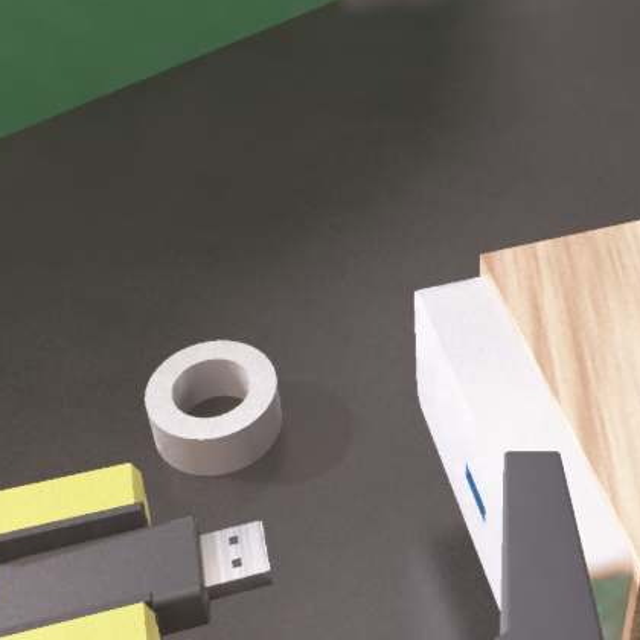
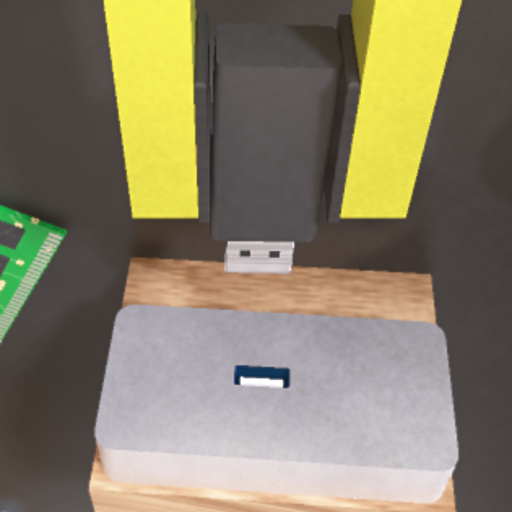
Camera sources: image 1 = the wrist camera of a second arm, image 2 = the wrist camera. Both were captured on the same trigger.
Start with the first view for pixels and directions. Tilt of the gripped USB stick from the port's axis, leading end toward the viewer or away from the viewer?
toward
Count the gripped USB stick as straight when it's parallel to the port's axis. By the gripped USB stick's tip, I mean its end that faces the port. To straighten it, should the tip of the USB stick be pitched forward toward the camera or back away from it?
The tip should be pitched back away from the camera.
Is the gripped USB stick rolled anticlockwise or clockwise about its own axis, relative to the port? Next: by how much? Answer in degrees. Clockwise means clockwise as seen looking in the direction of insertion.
anticlockwise, 4°
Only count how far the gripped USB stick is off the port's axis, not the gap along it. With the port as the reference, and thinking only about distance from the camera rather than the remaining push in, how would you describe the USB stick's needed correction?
Further from the camera
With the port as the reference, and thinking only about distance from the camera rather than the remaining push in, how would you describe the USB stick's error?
Closer to the camera than the target
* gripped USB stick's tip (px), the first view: (267, 551)
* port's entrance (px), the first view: (475, 492)
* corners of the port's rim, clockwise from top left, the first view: (465, 459), (485, 509), (485, 525), (465, 475)
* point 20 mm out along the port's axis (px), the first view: (379, 517)
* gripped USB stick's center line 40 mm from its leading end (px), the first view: (50, 606)
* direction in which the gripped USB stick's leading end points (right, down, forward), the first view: [0.96, -0.19, 0.19]
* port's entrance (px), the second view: (262, 376)
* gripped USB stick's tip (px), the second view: (257, 264)
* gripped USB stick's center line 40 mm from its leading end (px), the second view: (273, 95)
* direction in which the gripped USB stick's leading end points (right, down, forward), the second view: [-0.03, 0.66, 0.75]
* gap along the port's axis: 42.6 mm
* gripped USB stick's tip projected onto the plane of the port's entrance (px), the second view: (251, 383)
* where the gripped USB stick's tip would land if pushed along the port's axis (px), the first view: (478, 494)
